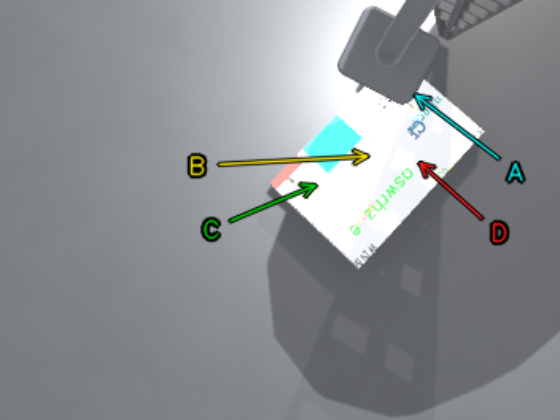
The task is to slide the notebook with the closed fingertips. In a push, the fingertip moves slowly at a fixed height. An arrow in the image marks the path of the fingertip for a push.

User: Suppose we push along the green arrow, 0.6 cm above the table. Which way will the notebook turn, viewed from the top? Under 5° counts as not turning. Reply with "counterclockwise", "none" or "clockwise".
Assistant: none
